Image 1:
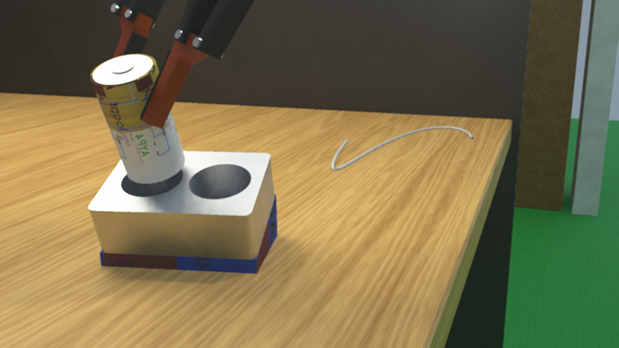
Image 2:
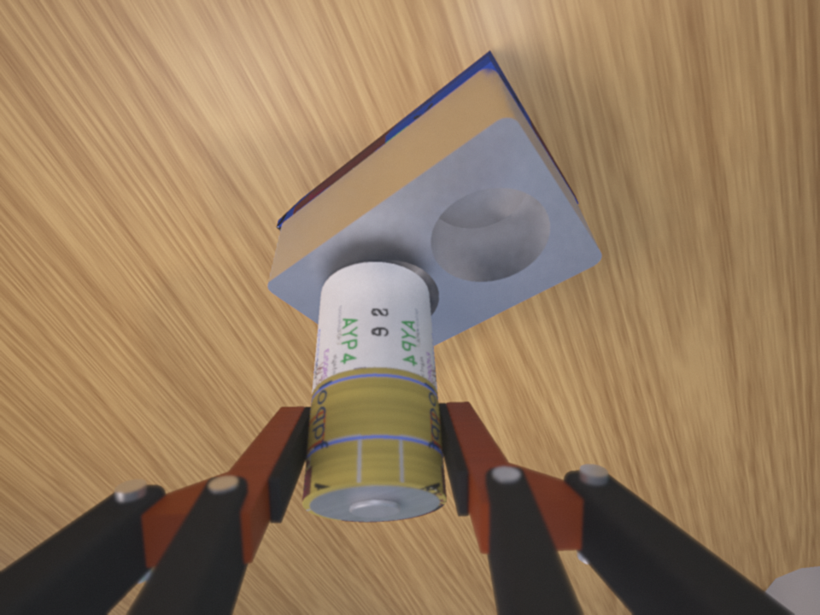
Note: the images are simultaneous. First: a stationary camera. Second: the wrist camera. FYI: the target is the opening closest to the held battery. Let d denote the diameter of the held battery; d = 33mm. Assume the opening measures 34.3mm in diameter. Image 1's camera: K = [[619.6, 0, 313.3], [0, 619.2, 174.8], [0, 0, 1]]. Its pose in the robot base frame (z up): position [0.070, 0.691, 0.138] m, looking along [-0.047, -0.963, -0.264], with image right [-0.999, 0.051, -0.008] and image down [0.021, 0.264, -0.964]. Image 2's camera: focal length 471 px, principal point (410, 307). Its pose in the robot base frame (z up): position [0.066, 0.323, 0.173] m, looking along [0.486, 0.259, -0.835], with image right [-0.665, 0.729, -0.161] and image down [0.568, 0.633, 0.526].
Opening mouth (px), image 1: (152, 178)
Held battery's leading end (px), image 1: (156, 165)
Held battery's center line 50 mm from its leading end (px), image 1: (129, 88)
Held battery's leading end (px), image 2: (375, 297)
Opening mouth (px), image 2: (386, 299)
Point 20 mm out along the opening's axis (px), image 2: (387, 348)
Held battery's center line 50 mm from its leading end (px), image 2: (375, 458)
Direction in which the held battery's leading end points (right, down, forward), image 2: [-0.04, -0.80, 0.60]
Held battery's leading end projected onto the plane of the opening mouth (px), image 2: (375, 287)
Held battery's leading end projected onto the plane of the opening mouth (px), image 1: (157, 172)
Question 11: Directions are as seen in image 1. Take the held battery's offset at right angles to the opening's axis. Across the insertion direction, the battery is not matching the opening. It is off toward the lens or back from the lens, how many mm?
Back from the lens, 5.4 mm.
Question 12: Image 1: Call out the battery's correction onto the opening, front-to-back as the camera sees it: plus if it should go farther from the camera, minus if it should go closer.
-5.4 mm
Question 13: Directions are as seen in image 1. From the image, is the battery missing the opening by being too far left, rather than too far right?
No
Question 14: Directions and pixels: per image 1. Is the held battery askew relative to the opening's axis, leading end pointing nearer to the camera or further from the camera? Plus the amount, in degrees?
Further, 2.6°
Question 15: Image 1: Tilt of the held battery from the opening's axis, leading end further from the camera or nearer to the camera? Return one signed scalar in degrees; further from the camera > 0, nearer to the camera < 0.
2.6
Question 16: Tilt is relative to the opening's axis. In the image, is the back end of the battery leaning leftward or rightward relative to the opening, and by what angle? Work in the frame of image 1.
Leftward, 4.9°
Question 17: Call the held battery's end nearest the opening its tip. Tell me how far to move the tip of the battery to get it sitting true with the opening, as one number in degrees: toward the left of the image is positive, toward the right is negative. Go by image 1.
4.9°
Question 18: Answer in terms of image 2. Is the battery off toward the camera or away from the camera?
toward the camera
